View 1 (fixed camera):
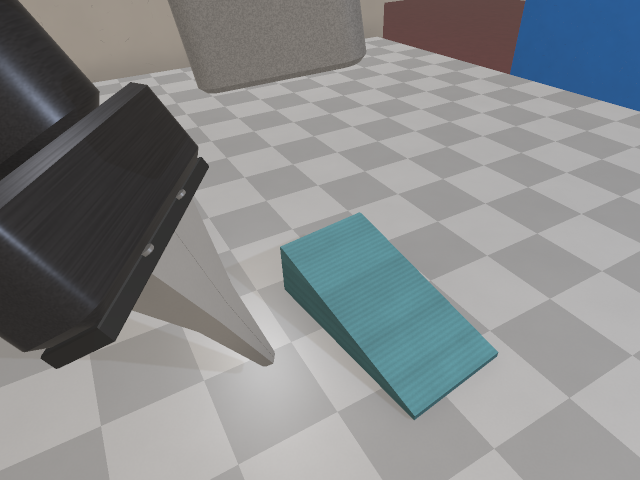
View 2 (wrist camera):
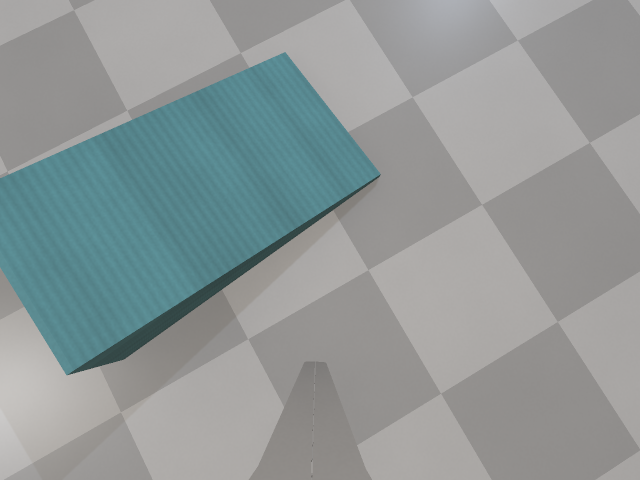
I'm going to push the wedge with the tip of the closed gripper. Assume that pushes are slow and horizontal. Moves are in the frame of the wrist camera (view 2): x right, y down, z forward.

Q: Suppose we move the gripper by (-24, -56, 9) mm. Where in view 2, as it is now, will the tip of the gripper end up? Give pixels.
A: (236, 171)

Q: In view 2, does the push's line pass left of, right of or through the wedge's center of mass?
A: Right of it

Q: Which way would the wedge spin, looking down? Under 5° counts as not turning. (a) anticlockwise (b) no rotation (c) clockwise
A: a
